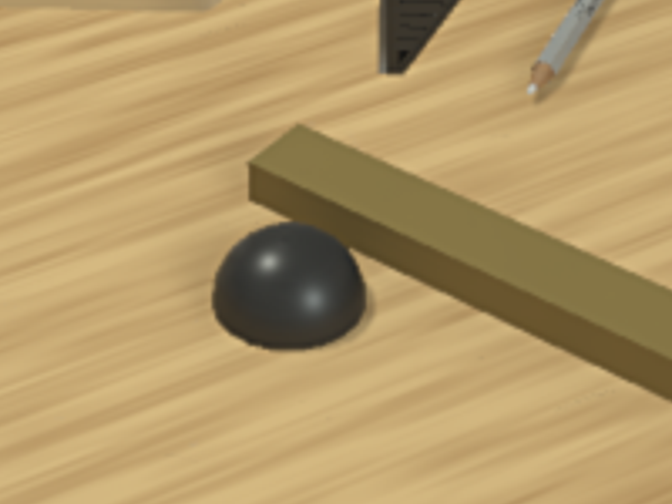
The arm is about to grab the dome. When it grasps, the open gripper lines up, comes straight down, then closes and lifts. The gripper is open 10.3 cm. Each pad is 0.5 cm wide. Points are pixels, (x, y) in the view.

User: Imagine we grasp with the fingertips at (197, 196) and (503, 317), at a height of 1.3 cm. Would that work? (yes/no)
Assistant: no
